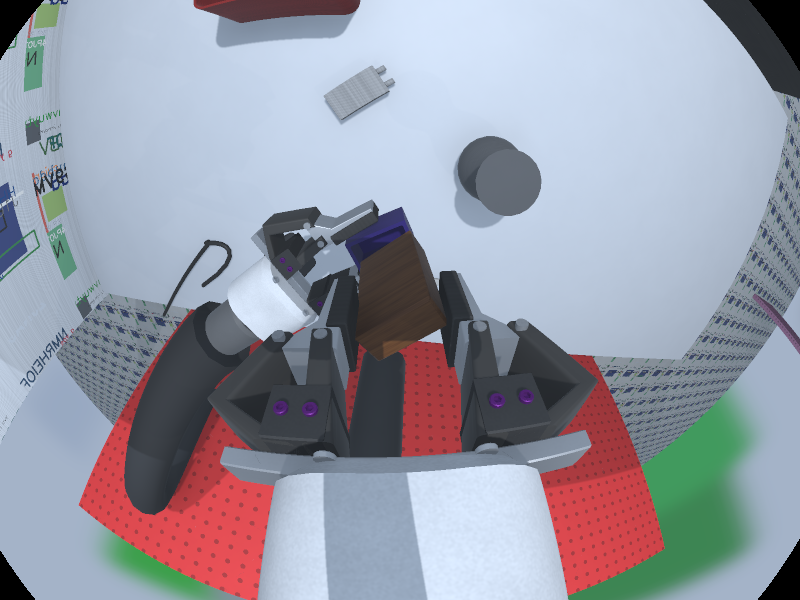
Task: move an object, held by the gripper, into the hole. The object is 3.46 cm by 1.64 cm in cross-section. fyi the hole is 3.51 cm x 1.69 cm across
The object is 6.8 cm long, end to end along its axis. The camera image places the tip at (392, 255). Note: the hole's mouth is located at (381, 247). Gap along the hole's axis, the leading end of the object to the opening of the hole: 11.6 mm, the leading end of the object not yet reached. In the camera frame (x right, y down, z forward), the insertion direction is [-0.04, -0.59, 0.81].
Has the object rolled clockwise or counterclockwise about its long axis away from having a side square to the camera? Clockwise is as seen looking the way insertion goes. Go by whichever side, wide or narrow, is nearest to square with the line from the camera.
counterclockwise
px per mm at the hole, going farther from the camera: 1.5
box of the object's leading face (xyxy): [362, 231, 422, 278]

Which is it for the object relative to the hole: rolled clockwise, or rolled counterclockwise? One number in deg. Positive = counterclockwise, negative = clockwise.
11
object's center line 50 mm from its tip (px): (398, 306)
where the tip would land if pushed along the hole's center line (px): (391, 247)
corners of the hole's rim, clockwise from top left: (349, 246), (402, 224), (412, 248), (361, 268)

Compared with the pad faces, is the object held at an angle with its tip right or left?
left

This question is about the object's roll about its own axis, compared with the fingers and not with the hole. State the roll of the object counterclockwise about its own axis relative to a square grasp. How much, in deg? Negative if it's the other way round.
31
